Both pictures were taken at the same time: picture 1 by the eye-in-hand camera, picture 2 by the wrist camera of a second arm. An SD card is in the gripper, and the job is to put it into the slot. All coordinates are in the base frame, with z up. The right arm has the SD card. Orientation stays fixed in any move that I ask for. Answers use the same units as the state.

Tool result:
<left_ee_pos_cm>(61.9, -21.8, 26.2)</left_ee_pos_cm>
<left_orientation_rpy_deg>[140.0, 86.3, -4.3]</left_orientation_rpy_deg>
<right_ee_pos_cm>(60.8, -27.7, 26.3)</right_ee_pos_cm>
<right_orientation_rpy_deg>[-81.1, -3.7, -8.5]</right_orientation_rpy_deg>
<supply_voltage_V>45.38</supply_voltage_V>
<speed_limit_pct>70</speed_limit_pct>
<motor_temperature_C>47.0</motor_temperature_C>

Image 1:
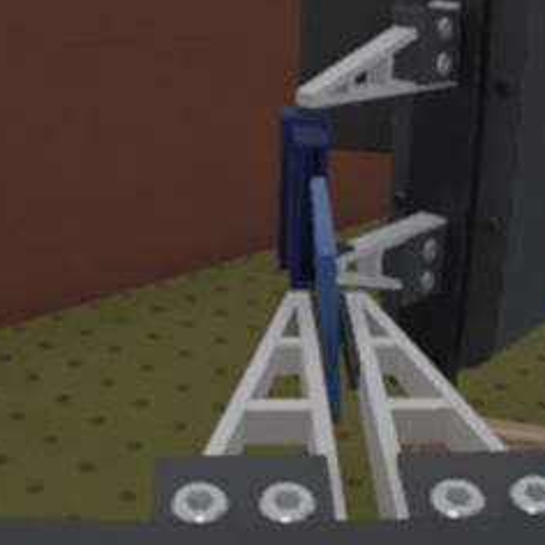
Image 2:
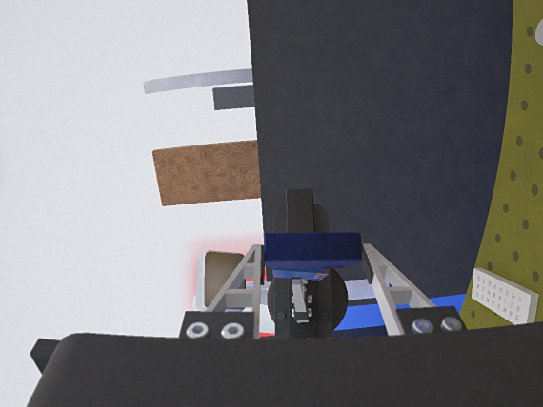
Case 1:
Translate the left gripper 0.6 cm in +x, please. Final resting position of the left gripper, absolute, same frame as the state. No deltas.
(62.5, -21.8, 26.2)
